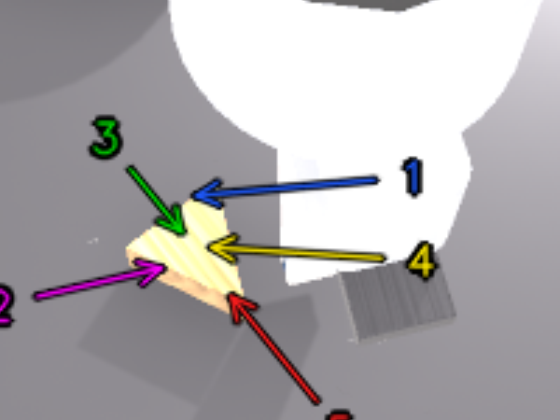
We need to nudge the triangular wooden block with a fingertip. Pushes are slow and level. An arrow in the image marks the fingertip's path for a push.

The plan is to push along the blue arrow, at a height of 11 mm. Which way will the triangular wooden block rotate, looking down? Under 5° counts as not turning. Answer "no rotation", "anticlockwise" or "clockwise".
anticlockwise

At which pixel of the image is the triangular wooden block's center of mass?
(196, 252)

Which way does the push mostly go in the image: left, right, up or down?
left

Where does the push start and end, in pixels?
From (375, 180) to (196, 195)
